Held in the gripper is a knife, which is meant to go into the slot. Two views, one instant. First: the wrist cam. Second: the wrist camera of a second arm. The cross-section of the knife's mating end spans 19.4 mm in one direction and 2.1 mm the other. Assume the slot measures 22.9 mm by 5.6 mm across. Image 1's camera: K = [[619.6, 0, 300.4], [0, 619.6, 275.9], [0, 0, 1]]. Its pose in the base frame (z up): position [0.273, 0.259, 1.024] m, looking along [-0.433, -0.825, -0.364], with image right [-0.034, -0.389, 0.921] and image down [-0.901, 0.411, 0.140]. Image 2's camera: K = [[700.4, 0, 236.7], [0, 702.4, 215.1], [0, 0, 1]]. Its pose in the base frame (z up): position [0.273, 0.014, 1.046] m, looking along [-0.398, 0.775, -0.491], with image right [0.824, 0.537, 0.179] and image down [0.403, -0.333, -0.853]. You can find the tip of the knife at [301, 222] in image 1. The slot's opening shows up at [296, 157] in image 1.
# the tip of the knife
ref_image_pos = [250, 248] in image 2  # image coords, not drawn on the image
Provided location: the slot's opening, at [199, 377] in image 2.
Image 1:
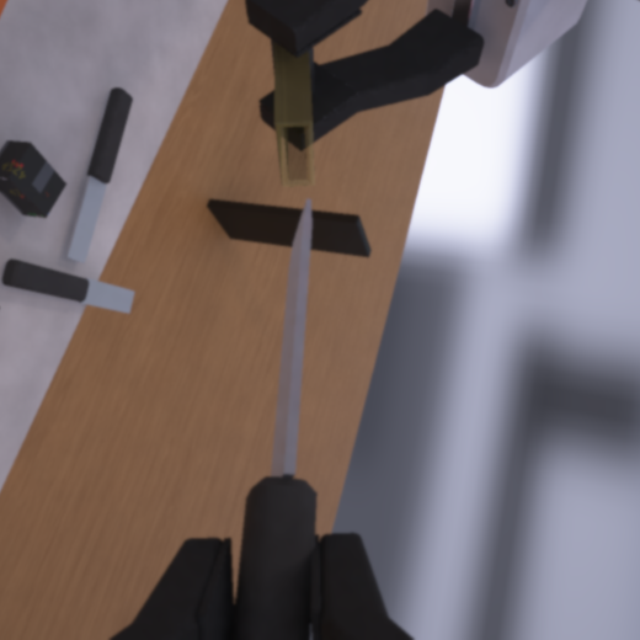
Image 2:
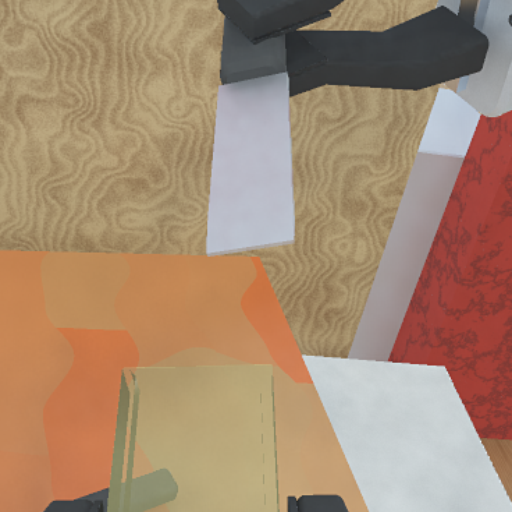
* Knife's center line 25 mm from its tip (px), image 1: [294, 312]
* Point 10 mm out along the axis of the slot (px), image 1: [296, 185]
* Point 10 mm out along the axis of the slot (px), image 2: [200, 331]
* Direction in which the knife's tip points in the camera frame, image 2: [-0.03, 0.70, -0.72]
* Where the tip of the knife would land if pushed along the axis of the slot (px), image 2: [253, 373]
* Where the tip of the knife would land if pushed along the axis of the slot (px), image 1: [298, 131]

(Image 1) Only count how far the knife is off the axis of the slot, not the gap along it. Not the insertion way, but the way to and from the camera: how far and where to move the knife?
10.2 mm farther from the camera

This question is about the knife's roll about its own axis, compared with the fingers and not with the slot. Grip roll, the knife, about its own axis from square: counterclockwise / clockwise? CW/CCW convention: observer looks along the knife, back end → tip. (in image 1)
Clockwise

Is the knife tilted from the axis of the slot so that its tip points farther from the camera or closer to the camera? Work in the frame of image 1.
Farther

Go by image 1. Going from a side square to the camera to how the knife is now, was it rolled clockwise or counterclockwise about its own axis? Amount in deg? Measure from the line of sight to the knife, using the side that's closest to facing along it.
8° clockwise

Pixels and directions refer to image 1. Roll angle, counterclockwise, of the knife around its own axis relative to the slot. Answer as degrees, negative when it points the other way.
-13

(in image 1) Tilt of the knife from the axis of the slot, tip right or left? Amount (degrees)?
5° right

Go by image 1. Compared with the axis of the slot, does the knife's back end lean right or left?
Left
